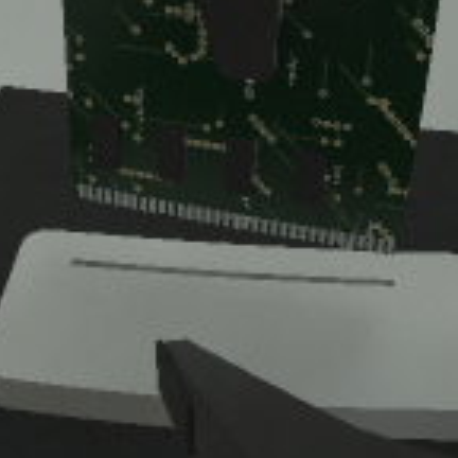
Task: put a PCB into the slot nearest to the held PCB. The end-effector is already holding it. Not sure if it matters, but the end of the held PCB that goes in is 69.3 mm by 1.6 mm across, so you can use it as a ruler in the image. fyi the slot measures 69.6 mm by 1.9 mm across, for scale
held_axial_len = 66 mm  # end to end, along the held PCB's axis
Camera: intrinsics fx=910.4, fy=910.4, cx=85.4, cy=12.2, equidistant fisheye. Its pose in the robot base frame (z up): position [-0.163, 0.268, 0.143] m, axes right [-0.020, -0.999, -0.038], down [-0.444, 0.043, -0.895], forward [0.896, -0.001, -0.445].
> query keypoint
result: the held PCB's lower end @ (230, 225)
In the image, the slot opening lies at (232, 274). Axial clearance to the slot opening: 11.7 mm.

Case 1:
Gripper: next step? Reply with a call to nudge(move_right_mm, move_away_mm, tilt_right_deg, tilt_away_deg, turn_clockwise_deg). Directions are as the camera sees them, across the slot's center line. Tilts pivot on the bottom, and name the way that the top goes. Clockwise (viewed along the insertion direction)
nudge(1.3, -2.5, 0, 0, -11)
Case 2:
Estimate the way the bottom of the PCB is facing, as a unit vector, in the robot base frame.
[0.00, 0.00, -1.00]
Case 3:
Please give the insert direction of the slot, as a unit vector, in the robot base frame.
[0.00, 0.00, -1.00]
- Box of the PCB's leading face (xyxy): [79, 194, 388, 255]
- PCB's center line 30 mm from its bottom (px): (237, 103)
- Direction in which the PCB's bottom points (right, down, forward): [0.04, 0.90, 0.44]
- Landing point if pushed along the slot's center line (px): (227, 266)
